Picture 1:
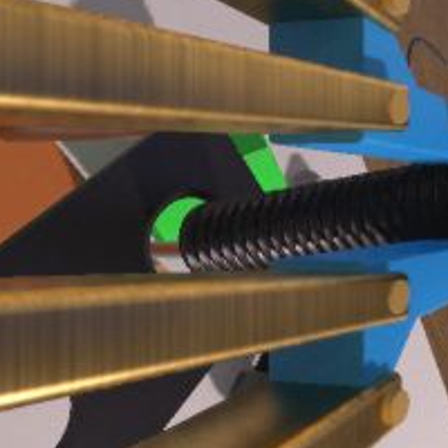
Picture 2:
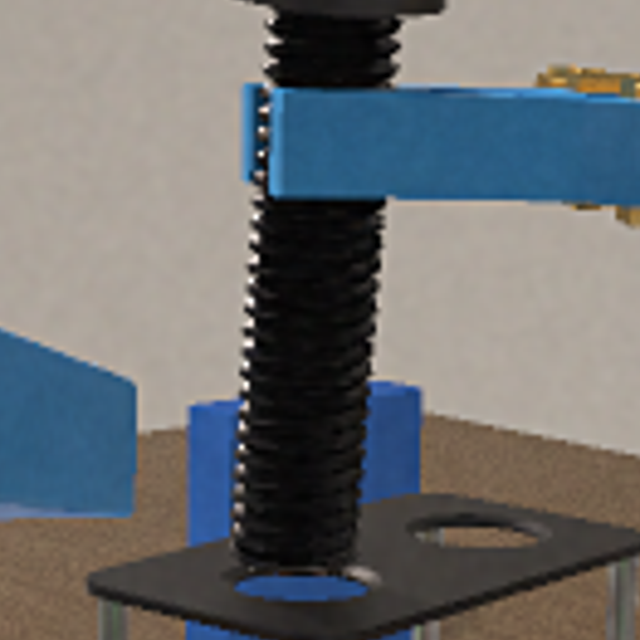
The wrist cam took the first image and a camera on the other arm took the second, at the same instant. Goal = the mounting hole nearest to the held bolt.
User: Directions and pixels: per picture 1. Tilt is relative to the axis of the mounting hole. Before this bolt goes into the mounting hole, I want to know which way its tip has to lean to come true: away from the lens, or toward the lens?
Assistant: Toward the lens

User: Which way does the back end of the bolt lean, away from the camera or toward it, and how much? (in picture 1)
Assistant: Toward the camera, 2 degrees.

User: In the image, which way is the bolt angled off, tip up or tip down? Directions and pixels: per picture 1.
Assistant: Tip down

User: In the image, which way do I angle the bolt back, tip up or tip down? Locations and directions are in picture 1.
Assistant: Tip up

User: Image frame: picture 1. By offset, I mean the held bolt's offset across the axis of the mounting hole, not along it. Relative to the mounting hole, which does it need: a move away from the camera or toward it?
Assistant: toward

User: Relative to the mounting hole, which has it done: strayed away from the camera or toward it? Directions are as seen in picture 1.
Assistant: away

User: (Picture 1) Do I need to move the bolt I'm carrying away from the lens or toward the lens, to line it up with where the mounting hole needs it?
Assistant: I need to move it toward the lens.
